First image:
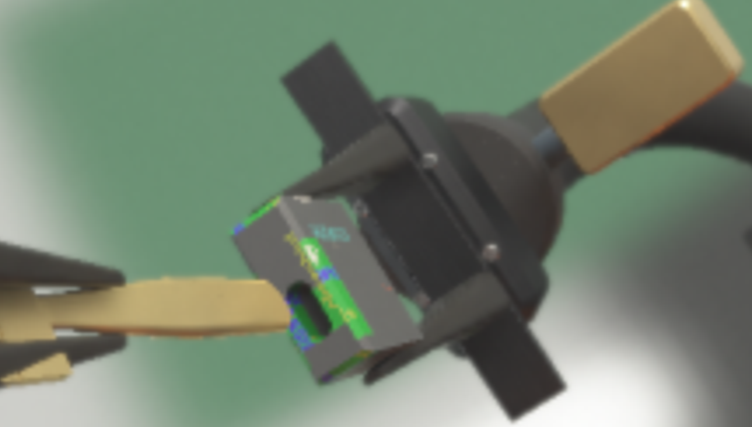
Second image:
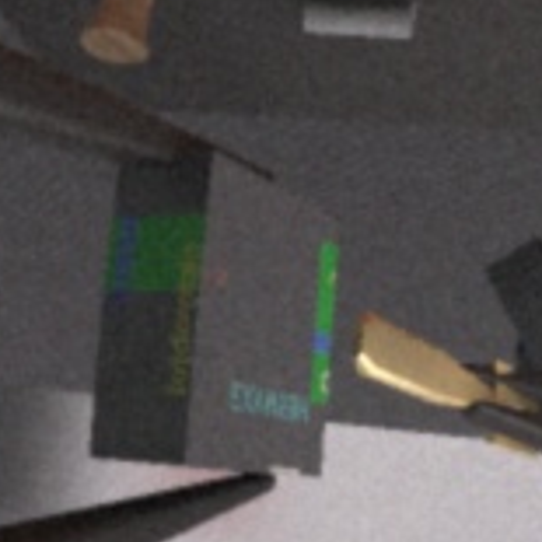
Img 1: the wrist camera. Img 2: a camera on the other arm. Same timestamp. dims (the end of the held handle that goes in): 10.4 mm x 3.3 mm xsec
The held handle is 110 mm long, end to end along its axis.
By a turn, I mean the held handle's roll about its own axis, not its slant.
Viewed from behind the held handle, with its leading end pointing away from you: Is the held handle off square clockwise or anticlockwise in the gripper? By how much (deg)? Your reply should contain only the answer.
anticlockwise, 29°
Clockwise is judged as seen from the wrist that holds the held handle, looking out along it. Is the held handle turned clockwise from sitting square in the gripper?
no
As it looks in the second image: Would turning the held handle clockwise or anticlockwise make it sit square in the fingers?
anticlockwise
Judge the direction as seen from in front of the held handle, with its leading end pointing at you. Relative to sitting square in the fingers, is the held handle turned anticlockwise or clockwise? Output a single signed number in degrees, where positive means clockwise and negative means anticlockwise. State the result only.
29
